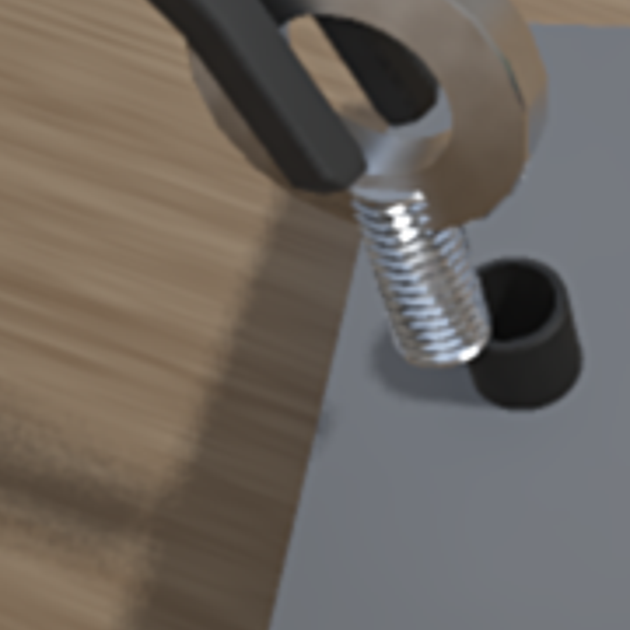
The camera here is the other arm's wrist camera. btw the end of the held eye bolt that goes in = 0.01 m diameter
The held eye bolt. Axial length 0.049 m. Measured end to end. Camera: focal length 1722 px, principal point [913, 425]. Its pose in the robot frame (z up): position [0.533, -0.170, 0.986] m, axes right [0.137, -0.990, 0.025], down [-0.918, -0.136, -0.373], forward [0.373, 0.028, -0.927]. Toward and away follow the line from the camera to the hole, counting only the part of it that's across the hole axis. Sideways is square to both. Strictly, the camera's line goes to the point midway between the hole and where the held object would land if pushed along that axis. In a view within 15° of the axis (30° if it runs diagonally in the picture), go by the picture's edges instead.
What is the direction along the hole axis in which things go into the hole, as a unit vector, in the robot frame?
[-0.16, -0.02, -0.99]
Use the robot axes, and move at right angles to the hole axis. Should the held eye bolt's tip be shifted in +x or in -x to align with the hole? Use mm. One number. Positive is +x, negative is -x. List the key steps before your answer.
Move right ≈ 7.7 mm, along [0.49, -0.87, -0.06]
Move away from the camera ≈ 10.5 mm, along [0.86, 0.49, -0.14]
x: 7.7 × 0.49 + 10.5 × 0.86 = 12.8 mm
Final answer: 12.8
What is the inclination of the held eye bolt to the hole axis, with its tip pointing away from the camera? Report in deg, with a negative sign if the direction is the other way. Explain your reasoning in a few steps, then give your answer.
If it were straight, the held eye bolt would be seen about 36° from end-on
It's seen about 49° from end-on
Its back end leans 49 - 36 = 13° away from the camera, so its tip points toward the camera
Final answer: -13
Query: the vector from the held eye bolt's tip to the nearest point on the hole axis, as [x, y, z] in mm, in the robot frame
[12.8, -1.6, -2.0]
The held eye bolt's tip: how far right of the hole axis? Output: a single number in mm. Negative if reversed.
-7.7
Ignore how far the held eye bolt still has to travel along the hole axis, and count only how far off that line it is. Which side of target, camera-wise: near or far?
Near.
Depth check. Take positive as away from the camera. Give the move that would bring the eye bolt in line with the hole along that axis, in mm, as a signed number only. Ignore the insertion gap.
+10.5
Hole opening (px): [508, 302]
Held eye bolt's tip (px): [444, 337]
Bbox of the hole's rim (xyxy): [459, 263, 557, 342]
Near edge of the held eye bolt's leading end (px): [453, 366]
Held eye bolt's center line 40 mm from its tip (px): [349, 8]
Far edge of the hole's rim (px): [495, 265]
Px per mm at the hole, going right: 8.9
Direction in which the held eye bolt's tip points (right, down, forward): [0.01, 0.69, 0.72]
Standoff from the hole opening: 11.5 mm
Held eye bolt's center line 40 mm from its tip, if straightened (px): [348, 76]
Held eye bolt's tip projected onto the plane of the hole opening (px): [465, 395]
